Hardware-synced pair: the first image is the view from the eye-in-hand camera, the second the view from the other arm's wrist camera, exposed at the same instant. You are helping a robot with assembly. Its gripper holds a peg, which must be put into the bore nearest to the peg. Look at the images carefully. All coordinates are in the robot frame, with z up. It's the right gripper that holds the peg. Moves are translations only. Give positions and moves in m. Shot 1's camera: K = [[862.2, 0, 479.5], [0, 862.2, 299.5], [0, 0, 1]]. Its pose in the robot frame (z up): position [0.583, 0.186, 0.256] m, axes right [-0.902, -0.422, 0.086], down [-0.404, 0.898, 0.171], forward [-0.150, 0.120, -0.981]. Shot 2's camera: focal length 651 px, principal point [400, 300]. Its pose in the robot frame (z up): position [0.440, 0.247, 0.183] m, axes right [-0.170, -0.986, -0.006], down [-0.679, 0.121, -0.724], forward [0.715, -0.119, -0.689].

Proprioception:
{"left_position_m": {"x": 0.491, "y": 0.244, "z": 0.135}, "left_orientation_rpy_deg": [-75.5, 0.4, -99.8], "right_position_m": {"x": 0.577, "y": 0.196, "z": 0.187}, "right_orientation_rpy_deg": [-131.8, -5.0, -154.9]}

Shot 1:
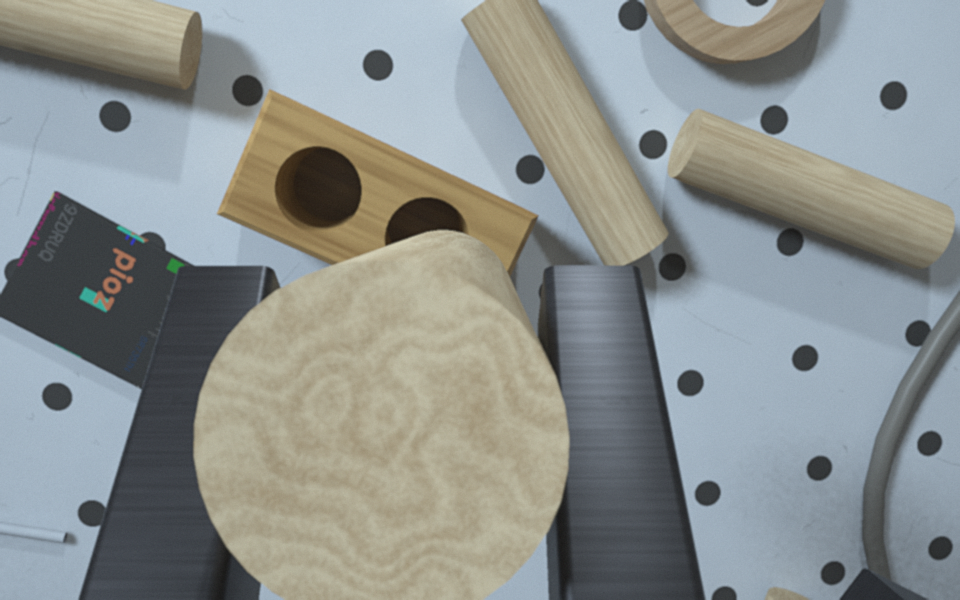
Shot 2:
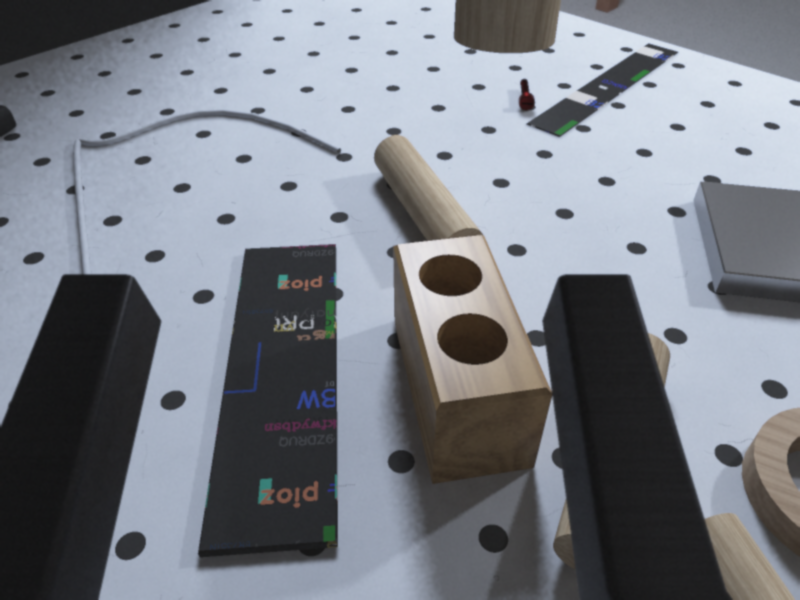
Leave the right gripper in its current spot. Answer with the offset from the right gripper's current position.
{"x": 0.000, "y": 0.000, "z": 0.000}
